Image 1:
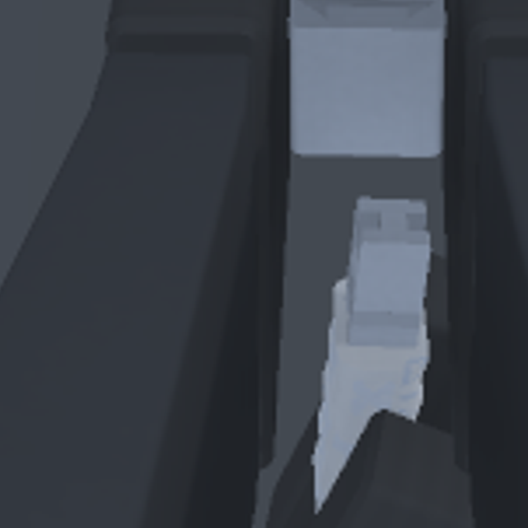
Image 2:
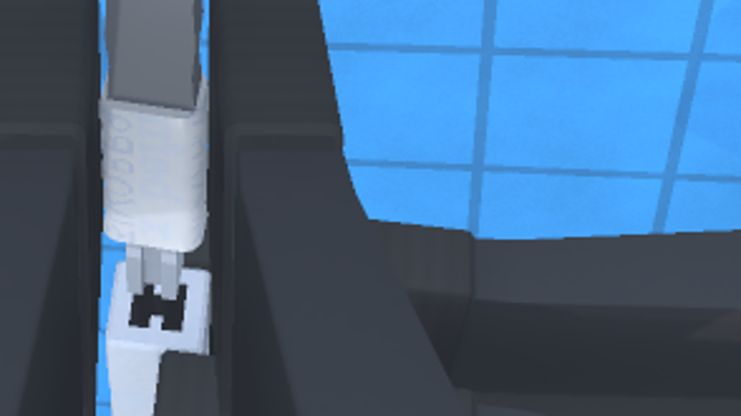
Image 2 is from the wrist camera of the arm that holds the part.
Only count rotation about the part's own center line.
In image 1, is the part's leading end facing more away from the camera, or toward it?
Toward
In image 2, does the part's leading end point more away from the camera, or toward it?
Away
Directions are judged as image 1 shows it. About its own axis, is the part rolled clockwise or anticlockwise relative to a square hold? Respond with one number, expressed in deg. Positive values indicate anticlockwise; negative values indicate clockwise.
11
